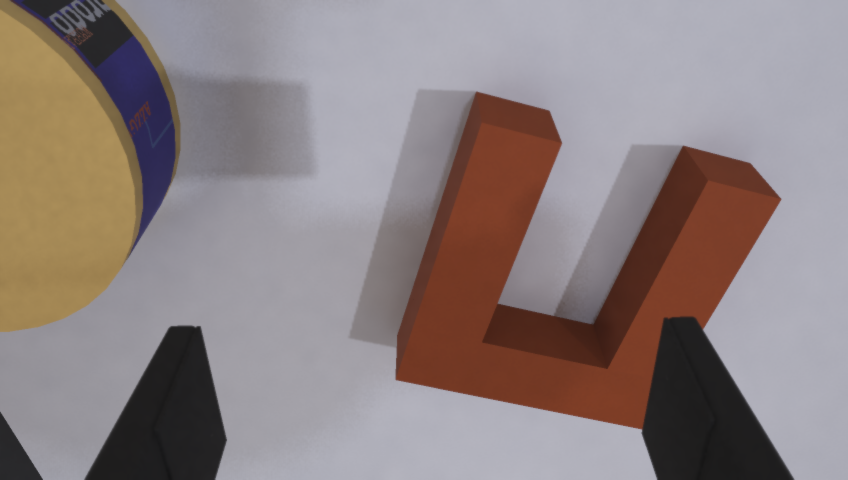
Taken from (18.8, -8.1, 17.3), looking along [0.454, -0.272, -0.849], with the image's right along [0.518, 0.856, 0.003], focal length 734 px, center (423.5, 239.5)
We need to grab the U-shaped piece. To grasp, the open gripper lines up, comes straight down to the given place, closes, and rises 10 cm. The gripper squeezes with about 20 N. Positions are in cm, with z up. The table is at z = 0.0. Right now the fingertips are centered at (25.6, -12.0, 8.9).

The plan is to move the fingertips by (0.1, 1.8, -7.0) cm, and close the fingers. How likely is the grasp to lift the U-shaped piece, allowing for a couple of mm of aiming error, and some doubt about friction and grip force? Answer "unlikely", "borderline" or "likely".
borderline
